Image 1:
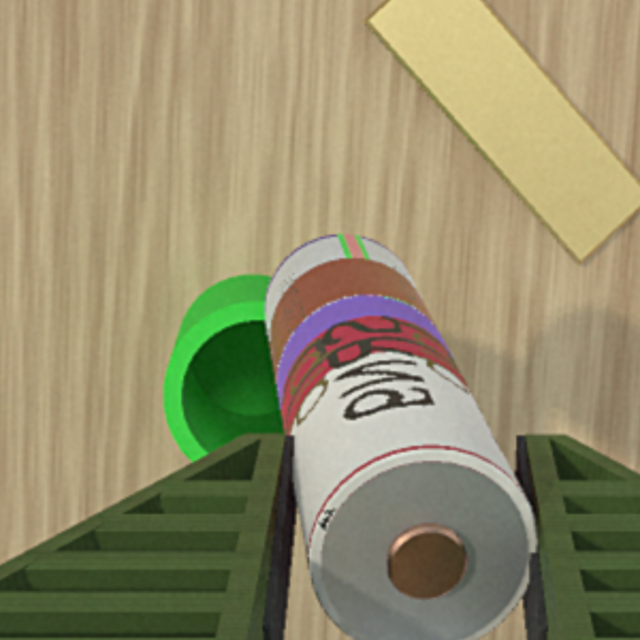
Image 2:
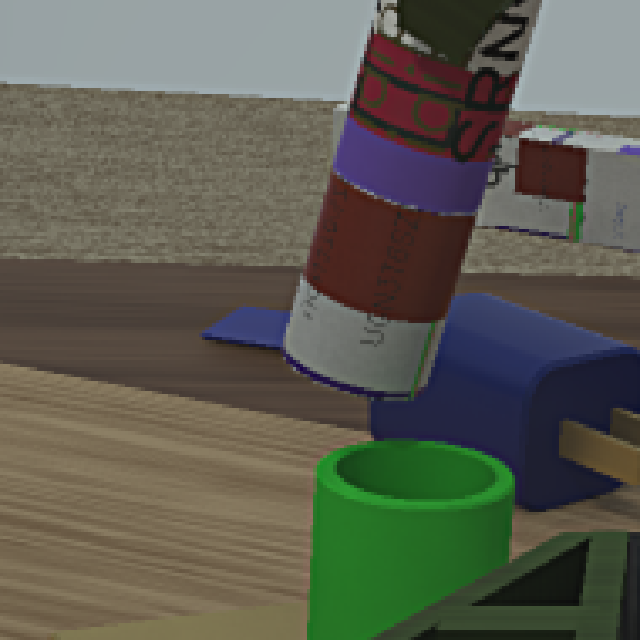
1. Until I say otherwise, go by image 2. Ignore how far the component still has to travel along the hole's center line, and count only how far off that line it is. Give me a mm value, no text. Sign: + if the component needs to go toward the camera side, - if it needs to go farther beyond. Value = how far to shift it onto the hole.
13.1

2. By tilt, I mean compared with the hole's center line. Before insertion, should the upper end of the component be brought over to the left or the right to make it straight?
left

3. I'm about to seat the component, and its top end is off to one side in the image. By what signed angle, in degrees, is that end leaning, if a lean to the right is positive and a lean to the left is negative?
12°

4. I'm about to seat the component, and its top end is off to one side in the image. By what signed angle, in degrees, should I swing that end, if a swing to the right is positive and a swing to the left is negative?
-12°

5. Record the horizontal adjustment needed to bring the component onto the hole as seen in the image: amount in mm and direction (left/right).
8.4 mm right

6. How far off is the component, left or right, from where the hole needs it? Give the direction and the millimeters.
8.4 mm left

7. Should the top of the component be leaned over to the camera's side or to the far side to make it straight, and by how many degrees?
To the far side, 2 degrees.
